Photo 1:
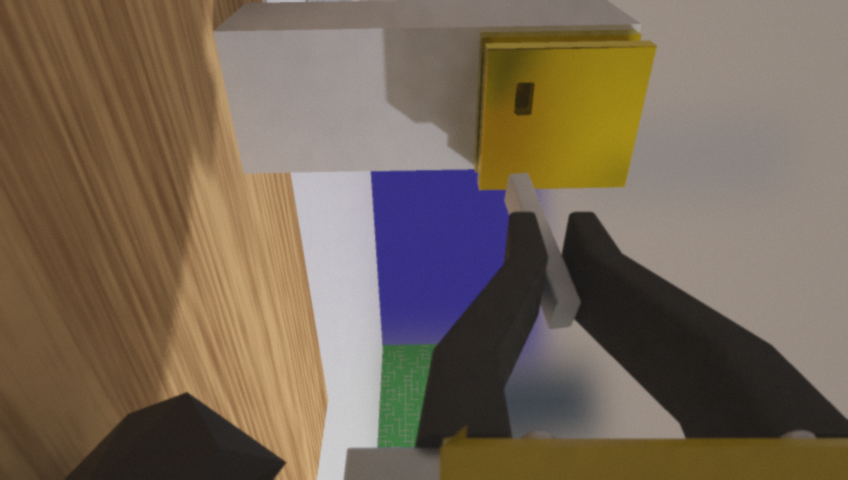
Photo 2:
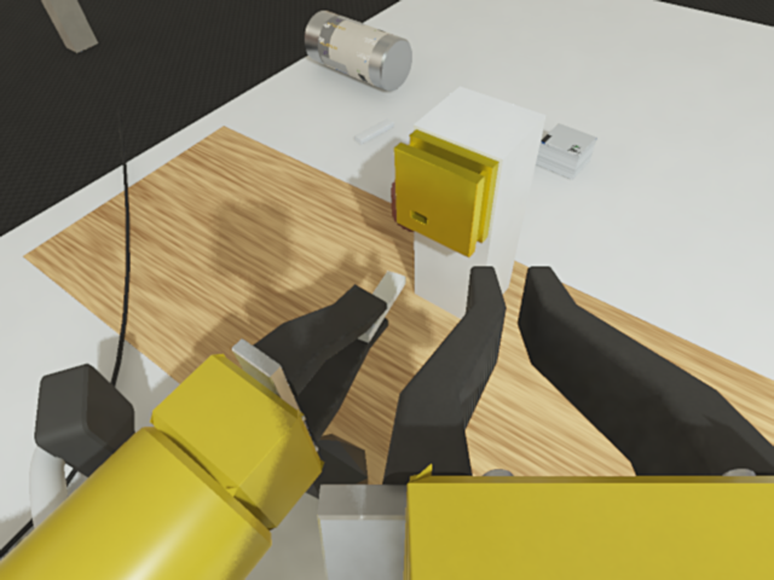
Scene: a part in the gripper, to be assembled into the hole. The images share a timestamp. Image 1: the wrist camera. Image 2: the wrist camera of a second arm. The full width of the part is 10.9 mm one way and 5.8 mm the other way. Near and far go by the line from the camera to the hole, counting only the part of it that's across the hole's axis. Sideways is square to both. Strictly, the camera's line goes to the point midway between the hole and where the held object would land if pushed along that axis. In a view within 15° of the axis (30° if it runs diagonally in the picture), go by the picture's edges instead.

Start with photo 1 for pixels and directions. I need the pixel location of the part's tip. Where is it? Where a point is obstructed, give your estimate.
(516, 188)

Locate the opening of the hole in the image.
(524, 99)

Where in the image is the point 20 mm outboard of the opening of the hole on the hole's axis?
(536, 122)

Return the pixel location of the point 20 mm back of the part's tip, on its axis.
(535, 238)

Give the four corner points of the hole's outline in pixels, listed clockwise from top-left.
(516, 82), (535, 82), (531, 114), (513, 115)

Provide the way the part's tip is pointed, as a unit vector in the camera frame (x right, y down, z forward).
[-0.13, -0.73, 0.67]

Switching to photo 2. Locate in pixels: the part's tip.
(396, 277)

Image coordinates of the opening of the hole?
(418, 217)

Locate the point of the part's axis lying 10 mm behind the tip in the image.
(388, 289)

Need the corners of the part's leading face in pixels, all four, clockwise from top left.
(387, 270), (405, 276), (405, 284), (387, 278)

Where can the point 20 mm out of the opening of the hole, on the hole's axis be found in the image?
(398, 237)

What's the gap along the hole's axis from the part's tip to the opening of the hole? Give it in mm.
38.3 mm

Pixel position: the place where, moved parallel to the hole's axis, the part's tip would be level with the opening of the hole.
(436, 235)

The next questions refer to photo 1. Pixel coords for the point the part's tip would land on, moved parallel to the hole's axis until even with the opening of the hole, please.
(498, 133)

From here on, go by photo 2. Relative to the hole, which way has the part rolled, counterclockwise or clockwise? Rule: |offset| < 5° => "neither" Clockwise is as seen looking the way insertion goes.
neither

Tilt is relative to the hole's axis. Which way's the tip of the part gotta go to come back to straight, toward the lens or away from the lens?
Toward

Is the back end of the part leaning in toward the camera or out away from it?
toward

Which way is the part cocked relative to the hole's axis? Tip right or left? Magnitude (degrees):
left, 8°

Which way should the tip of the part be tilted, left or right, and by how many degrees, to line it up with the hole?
Right, 8 degrees
